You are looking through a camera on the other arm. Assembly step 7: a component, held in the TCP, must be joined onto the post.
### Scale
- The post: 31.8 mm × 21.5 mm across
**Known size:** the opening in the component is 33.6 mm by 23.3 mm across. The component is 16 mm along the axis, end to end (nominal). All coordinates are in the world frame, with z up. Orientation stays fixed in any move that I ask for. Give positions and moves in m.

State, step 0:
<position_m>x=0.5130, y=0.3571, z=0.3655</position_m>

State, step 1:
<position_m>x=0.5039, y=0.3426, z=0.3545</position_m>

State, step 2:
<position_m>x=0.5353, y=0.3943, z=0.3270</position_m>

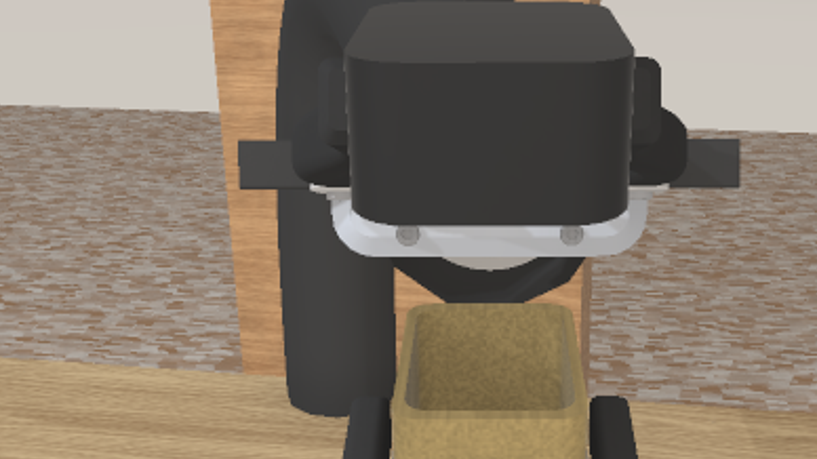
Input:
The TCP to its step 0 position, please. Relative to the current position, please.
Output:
x=-0.0223, y=-0.0372, z=0.0385
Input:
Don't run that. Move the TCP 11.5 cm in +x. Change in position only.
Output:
x=0.1150, y=0.0000, z=0.0000
